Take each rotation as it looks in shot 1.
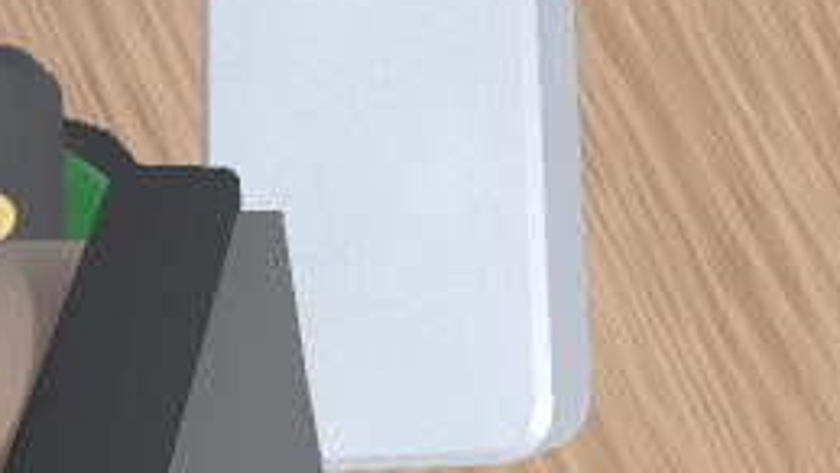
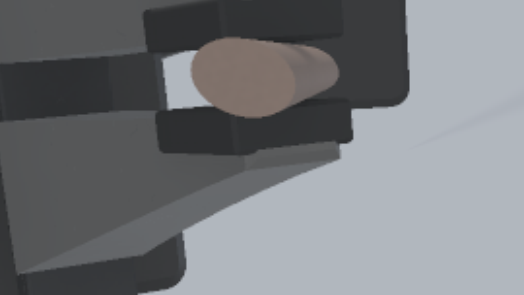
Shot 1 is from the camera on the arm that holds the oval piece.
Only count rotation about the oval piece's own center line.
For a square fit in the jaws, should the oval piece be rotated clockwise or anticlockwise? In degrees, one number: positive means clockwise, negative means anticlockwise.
20

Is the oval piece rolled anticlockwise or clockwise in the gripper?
Anticlockwise
